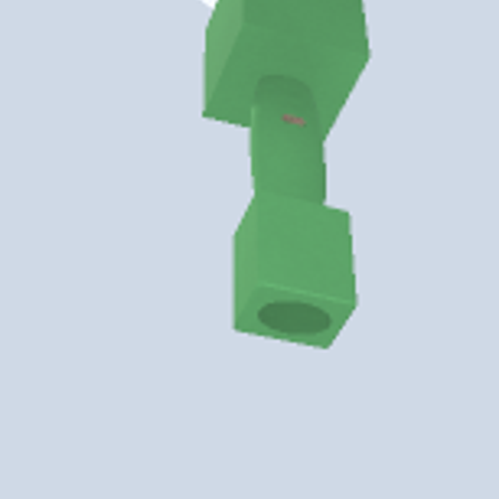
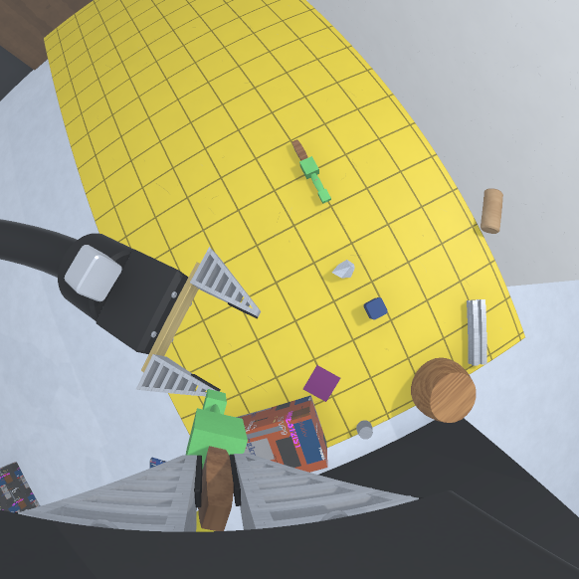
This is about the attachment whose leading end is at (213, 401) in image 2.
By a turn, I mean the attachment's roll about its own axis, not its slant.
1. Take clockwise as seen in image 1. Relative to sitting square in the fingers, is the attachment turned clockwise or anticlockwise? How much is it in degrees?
16° anticlockwise
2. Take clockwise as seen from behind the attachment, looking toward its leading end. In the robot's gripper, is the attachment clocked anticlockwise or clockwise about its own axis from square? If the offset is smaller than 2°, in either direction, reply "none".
Clockwise
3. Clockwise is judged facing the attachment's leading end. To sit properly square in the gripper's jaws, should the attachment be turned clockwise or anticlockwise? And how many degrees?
16° clockwise
